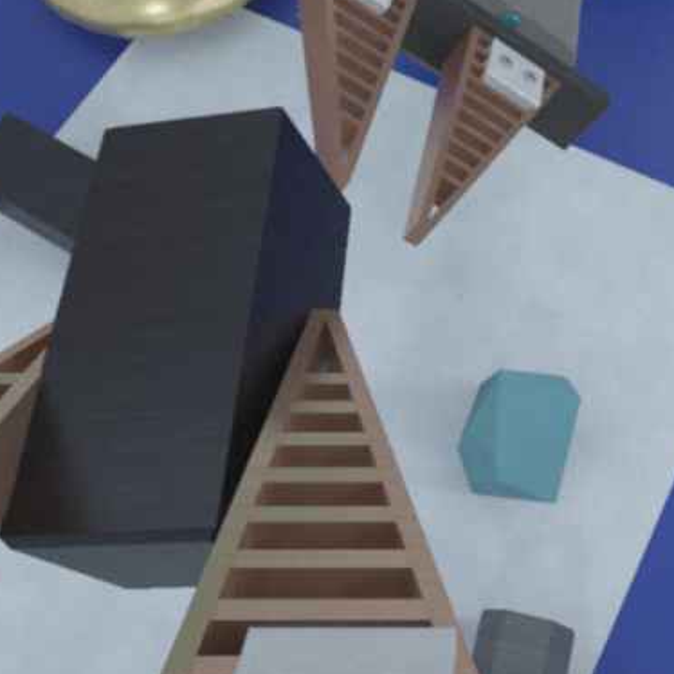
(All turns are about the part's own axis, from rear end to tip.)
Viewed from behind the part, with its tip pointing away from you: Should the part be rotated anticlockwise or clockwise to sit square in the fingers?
Clockwise
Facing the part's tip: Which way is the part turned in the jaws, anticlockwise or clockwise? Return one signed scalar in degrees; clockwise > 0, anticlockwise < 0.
12
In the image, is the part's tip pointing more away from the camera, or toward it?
Away
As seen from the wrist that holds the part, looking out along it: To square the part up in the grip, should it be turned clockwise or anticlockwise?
Clockwise
